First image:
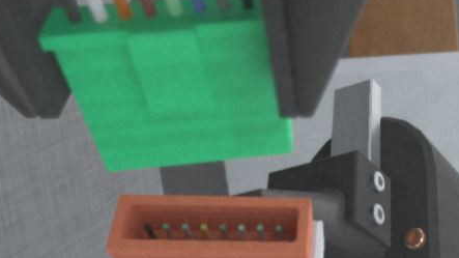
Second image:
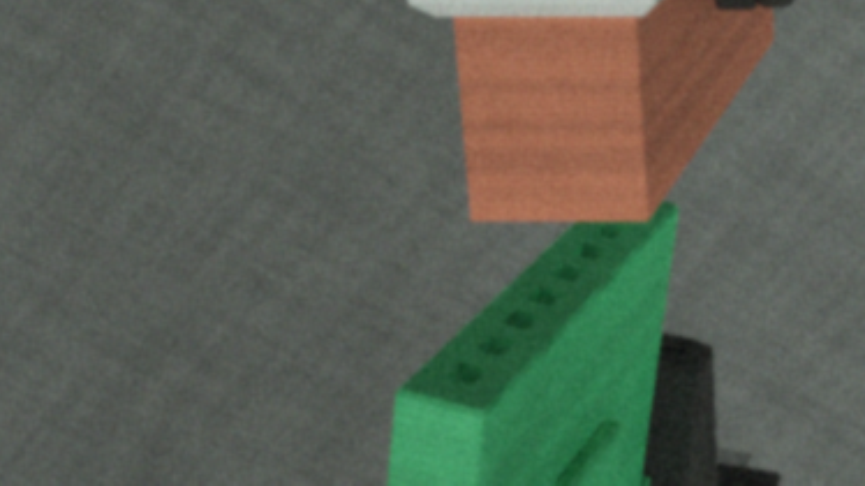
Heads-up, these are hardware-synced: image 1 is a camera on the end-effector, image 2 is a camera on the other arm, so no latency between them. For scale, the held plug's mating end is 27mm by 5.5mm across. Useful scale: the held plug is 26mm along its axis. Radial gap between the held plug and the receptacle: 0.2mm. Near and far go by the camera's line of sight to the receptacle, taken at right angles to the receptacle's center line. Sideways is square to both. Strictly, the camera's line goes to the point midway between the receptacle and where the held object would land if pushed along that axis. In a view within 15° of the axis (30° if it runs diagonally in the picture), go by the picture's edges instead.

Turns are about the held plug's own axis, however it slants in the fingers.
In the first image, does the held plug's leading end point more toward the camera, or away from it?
Away

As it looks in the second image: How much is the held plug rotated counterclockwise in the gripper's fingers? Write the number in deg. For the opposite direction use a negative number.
-7.8
